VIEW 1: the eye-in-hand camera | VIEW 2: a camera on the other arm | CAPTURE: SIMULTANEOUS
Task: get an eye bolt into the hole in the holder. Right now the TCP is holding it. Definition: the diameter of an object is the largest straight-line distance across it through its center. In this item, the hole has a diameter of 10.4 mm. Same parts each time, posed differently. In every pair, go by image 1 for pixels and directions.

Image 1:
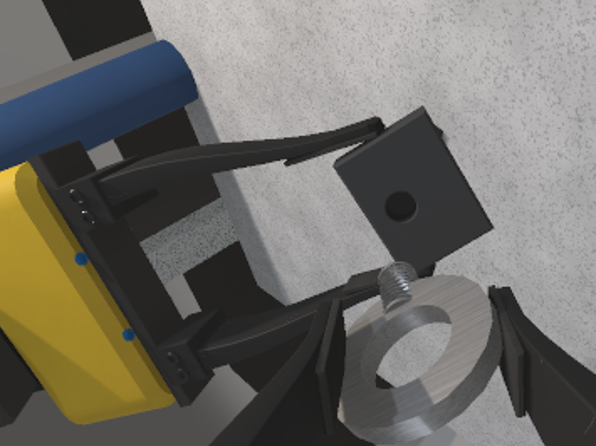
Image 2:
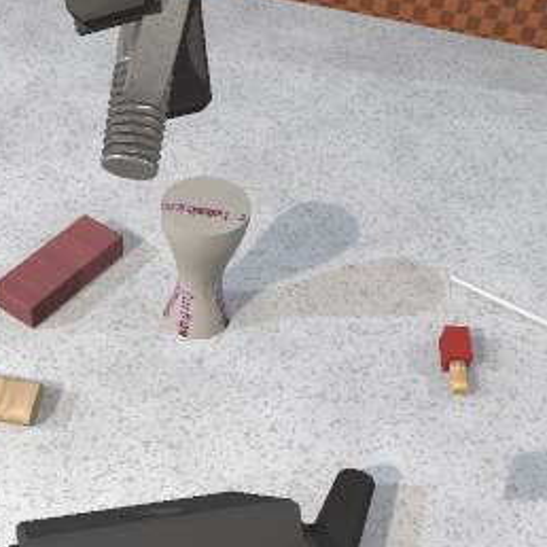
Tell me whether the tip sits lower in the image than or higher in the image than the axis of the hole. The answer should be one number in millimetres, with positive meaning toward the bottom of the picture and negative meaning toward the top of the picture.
4.6
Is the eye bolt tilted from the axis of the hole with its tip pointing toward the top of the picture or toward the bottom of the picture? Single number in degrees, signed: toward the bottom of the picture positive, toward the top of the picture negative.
-15
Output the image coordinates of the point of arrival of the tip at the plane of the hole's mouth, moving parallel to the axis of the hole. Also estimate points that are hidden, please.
(397, 220)
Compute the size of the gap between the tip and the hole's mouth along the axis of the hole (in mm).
57.3 mm

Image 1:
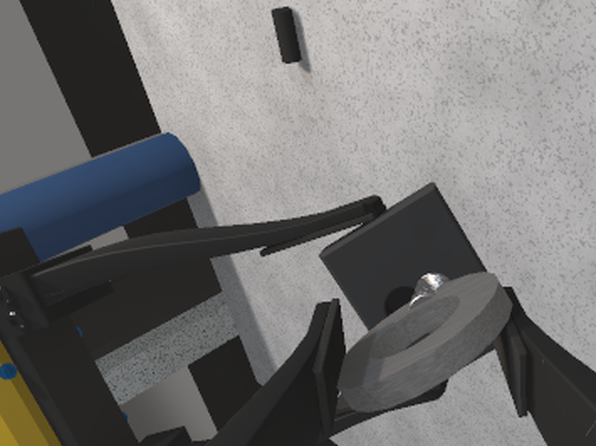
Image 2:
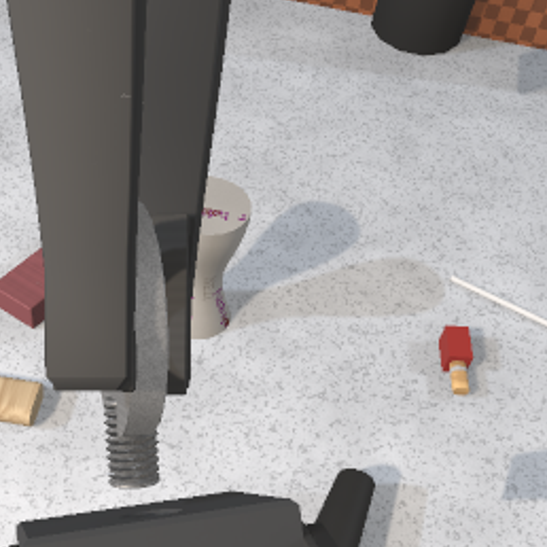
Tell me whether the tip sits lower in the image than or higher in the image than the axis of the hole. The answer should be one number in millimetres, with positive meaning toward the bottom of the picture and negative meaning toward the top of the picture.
-5.3
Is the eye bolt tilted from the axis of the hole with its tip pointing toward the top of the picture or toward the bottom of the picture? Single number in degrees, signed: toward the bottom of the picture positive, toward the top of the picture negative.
-8
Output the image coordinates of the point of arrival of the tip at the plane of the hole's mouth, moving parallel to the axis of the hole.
(434, 286)
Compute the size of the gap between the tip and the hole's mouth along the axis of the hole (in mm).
5.2 mm

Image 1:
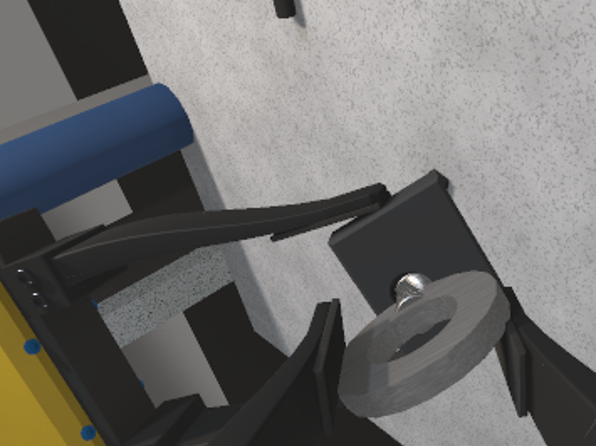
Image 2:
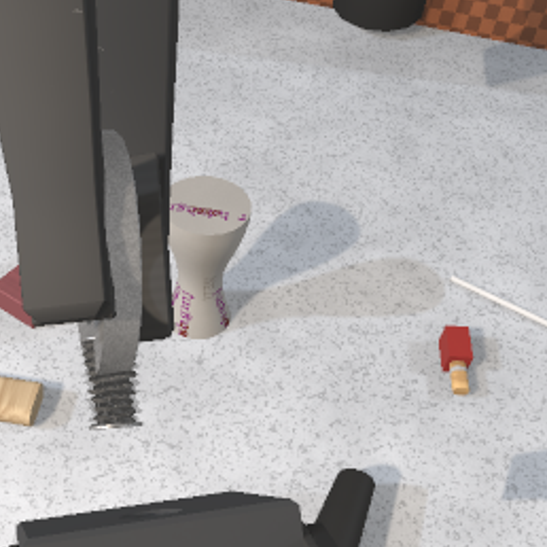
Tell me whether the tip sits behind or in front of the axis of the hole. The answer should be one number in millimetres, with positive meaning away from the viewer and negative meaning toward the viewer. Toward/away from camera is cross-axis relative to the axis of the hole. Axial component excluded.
-4.8
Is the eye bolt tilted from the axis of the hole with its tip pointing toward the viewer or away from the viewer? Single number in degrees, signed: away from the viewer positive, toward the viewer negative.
-3
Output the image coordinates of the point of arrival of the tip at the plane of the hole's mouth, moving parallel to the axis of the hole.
(413, 273)
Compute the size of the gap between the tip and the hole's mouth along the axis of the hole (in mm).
15.7 mm
